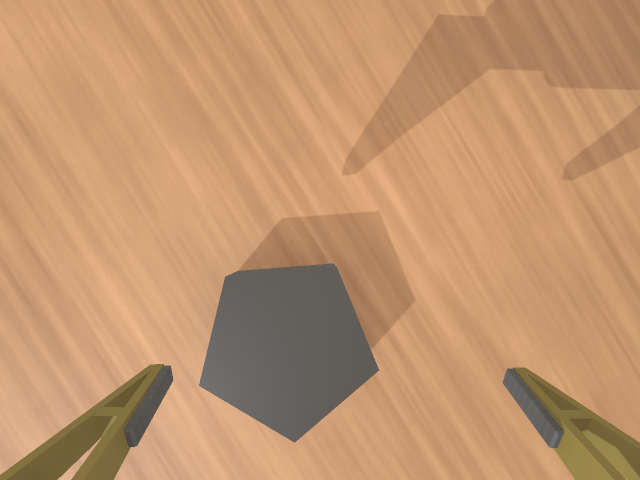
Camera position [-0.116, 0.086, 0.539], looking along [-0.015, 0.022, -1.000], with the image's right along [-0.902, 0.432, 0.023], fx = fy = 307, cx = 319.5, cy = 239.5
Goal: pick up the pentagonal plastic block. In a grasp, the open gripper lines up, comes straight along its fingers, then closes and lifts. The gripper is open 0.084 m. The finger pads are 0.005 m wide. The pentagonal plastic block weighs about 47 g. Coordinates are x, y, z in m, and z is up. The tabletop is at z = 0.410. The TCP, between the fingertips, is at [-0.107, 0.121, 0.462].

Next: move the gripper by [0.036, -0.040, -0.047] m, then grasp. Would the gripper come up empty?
Yes

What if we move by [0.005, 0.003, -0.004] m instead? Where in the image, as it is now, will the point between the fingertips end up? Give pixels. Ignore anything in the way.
[327, 383]

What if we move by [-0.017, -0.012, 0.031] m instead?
[424, 345]

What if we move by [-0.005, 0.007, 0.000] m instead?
[368, 389]

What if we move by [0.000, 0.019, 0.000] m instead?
[371, 438]

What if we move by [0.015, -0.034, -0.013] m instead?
[240, 273]

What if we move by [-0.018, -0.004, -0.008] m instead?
[391, 321]

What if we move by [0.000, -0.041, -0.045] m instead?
[285, 230]

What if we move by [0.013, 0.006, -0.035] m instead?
[306, 360]
